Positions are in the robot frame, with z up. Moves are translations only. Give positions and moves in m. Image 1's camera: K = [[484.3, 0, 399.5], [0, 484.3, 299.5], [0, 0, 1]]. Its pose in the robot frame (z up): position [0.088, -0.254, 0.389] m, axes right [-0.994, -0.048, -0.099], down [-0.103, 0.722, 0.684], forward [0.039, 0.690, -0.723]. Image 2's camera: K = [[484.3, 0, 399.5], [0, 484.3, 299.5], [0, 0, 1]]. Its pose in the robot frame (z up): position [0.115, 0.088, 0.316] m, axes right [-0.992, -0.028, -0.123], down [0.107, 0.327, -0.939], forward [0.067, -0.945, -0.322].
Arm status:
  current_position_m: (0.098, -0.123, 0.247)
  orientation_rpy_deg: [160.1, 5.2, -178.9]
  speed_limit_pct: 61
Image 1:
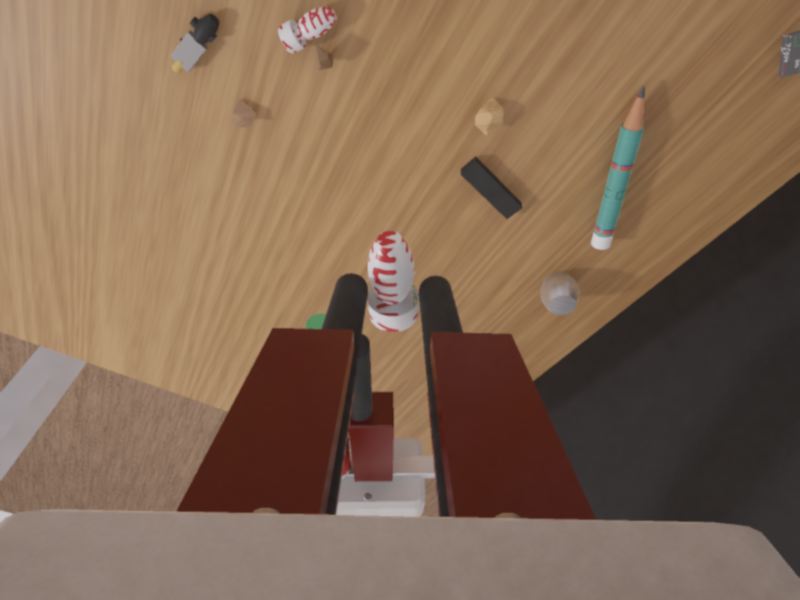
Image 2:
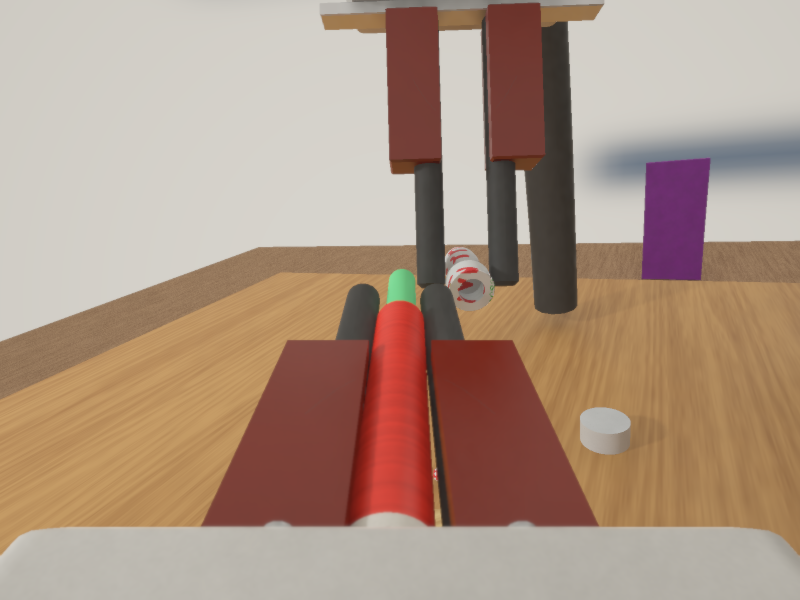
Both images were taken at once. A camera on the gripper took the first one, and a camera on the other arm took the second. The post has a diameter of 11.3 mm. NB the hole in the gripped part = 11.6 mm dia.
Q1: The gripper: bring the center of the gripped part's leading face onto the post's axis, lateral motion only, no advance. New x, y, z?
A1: (0.127, -0.122, 0.256)
